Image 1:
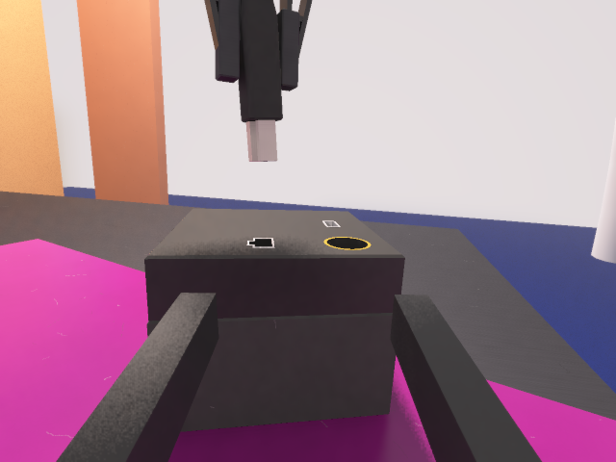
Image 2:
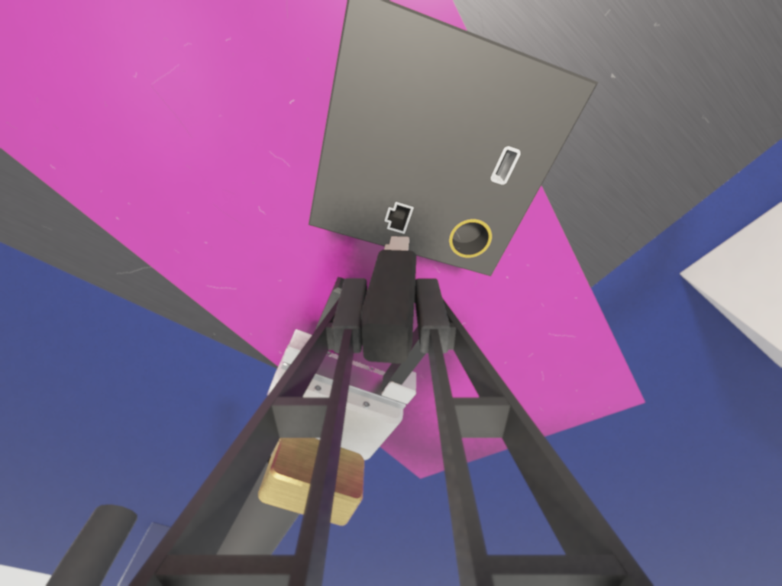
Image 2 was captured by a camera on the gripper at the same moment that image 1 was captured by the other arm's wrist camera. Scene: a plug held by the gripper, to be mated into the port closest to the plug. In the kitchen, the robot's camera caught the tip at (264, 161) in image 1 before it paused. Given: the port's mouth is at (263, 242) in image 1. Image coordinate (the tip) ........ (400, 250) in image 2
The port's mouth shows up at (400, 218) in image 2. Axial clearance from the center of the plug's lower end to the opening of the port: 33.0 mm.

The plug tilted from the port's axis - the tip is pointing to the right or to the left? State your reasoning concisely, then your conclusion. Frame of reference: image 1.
Tip at (264, 161)
50 mm back along its center line: (255, 19)
If it were straight, that would be at (266, 18)
The difference has a component of 11.3 px to the left
At about 2.85 px/mm, that's 11.3 / 2.85 = 4.0 mm
Its rear end leans asin(4.0 / 50) = 5° that way, so its tip points to the right
Final answer: right
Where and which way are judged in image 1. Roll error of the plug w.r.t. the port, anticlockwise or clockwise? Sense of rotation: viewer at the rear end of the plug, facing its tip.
anticlockwise
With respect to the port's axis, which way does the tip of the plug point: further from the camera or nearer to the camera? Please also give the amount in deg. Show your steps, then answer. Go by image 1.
If it were straight, the plug would be seen about 87° from end-on
It's seen about 89° from end-on
Its rear end leans 89 - 87 = 2° further from the camera, so its tip points nearer to the camera
Final answer: nearer, 2°
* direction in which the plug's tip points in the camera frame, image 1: [0.03, 0.98, 0.21]
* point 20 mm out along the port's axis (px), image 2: (400, 236)
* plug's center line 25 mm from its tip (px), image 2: (394, 282)
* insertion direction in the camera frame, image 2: [0.02, -0.56, 0.83]
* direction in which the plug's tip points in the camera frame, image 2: [0.09, -0.51, 0.85]
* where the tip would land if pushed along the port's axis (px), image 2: (400, 218)
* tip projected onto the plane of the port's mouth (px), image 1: (263, 242)
